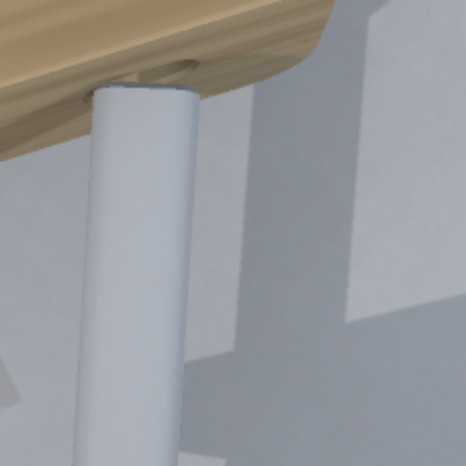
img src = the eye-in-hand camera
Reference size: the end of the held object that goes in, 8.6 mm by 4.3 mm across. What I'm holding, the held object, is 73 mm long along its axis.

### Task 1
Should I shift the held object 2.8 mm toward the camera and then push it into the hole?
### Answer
Not yet. That move goes the wrong way. Swing the held object's rear end 19° right, pivoting on its tip. Shift the held object 2.8 mm away from the camera. Then guide it straight in.
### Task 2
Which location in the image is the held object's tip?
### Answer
(147, 87)
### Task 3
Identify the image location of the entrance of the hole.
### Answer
(140, 81)
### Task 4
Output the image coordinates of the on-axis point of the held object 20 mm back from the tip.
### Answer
(132, 335)
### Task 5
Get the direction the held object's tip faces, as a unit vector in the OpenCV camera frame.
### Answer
[0.06, -1.00, -0.04]
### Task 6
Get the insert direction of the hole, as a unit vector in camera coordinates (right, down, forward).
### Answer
[-0.28, -0.96, 0.00]
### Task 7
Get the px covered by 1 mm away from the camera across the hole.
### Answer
3.1
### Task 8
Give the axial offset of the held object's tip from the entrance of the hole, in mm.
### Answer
1.4
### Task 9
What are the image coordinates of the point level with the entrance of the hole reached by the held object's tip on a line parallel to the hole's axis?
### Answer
(142, 71)
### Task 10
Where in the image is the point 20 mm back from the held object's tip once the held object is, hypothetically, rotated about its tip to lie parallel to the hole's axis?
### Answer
(215, 324)
